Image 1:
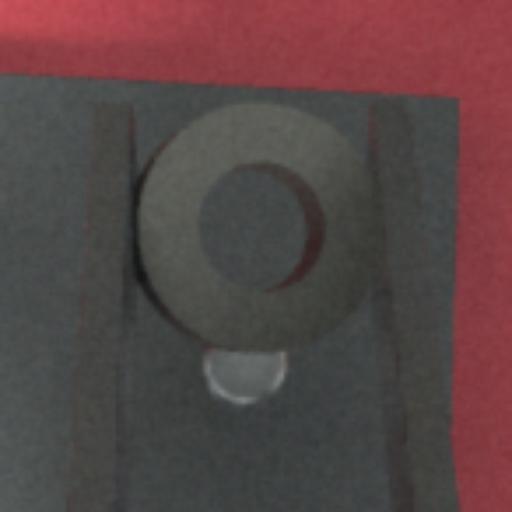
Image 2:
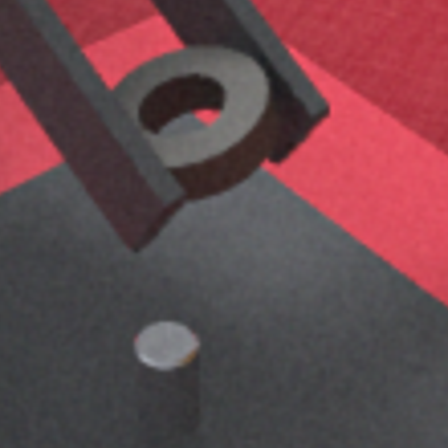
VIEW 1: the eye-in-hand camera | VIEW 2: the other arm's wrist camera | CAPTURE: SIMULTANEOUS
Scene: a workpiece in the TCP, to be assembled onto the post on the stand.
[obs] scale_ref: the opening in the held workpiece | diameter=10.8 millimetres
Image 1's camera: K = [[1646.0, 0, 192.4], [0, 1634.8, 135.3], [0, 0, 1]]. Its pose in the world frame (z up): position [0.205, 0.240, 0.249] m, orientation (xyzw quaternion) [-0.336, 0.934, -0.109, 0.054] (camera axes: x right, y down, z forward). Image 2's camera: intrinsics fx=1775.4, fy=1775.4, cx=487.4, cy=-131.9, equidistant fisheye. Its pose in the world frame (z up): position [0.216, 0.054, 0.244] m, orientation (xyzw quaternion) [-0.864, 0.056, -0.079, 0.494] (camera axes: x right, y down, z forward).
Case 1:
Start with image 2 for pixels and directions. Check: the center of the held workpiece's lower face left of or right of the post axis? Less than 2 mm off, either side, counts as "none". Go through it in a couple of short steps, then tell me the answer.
Leading end at (195, 141), post at (165, 342)
Gap along the axis ≈ 39.4 mm
Pushed straight on, it lands at (201, 369)
Its miss has a component of 34.2 px right
Scale that way ≈ 7.43 px/mm
Offset = 34.2 / 7.43 = 4.6 mm
So: Right
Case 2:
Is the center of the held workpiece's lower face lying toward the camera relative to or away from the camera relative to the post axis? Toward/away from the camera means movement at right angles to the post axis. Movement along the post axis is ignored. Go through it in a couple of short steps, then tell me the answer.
Leading end at (195, 141), post at (165, 342)
Gap along the axis ≈ 39.4 mm
Pushed straight on, it lands at (201, 369)
Its miss has a component of 28.1 px toward the camera
Scale that way ≈ 5.31 px/mm
Offset = 28.1 / 5.31 = 5.3 mm
So: Toward
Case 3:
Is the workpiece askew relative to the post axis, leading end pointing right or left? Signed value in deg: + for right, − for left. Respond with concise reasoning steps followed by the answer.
Leading end at (195, 141)
10 mm back along its center line: (173, 80)
If it were straight, that would be at (194, 74)
The difference has a component of 21.1 px left
At about 8.6 px/mm, that's 21.1 / 8.6 = 2.5 mm
Its top leans asin(2.5 / 10) = 14° that way, so its leading end points right
So: 14
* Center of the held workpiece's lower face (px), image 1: (245, 231)
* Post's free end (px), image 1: (245, 361)
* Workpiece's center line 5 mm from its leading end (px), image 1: (259, 227)
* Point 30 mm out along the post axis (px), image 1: (246, 326)
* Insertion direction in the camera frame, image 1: [0.03, 0.24, 0.97]
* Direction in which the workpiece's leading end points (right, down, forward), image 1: [-0.19, 0.12, 0.97]
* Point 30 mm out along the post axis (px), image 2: (158, 174)
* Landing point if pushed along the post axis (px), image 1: (244, 297)
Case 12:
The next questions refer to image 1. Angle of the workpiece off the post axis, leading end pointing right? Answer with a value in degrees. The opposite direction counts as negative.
-13
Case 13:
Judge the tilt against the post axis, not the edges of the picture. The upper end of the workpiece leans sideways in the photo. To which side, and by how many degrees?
Right, 13°
